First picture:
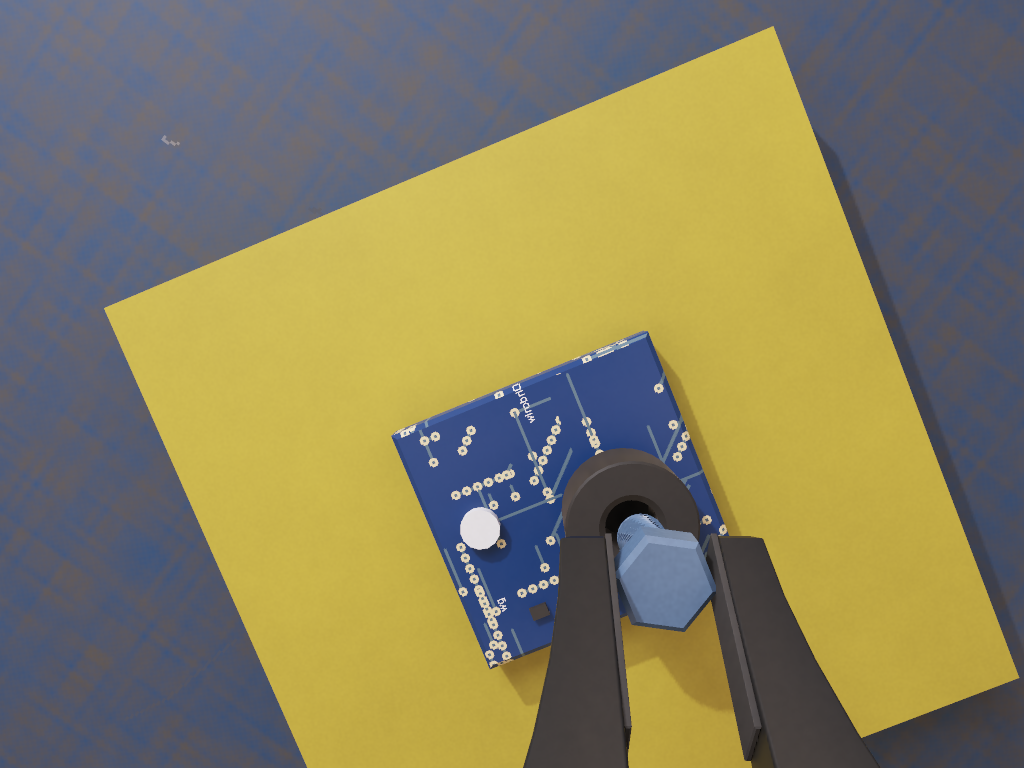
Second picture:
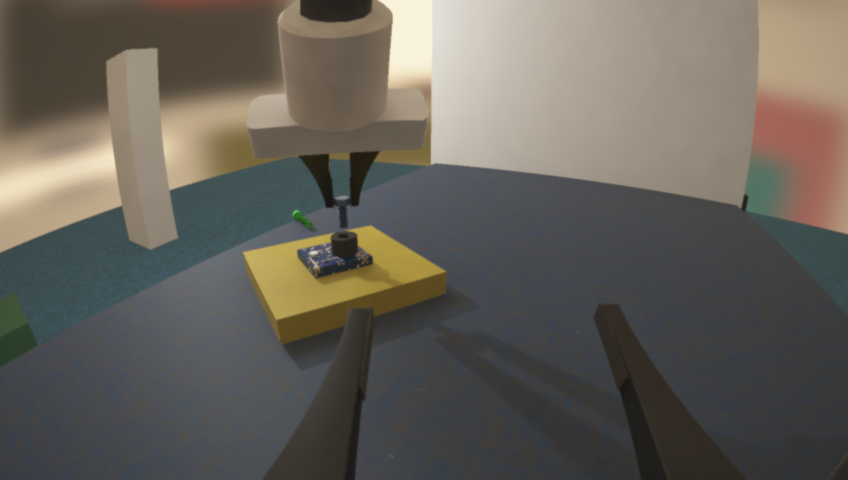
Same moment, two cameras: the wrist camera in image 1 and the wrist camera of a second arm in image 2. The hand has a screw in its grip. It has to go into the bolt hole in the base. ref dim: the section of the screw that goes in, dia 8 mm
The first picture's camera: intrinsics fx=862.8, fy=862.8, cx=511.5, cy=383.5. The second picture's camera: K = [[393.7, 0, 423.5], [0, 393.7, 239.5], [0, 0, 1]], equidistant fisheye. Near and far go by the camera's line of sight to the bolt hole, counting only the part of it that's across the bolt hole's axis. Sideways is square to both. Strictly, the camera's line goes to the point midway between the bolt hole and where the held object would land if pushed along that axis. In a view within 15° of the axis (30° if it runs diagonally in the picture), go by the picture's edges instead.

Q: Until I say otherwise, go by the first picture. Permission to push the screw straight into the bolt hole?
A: Not yet. Move the screw 0.5 mm left. Then guide it straight in.
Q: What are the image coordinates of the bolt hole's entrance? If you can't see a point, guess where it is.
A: (632, 528)
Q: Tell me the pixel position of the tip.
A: (640, 536)
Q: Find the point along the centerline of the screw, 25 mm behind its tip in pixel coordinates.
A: (665, 584)
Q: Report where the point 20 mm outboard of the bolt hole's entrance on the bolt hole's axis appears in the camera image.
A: (649, 561)
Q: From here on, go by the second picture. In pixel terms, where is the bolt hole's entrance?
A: (343, 235)
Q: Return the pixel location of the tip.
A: (343, 227)
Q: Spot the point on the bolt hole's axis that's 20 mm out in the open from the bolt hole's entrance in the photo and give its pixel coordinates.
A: (342, 213)
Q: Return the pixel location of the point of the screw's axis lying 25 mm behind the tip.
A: (341, 198)
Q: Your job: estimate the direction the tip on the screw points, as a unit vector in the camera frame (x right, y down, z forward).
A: [0.00, 0.93, 0.36]
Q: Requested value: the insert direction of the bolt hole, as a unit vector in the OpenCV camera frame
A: [0.00, 0.93, 0.36]
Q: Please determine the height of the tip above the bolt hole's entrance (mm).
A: 7.4 mm
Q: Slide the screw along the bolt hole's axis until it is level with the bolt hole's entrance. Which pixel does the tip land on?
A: (344, 235)
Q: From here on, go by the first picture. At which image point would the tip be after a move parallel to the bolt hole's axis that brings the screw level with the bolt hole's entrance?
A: (634, 525)
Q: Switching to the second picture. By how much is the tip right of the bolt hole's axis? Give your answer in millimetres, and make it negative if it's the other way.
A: 0.3
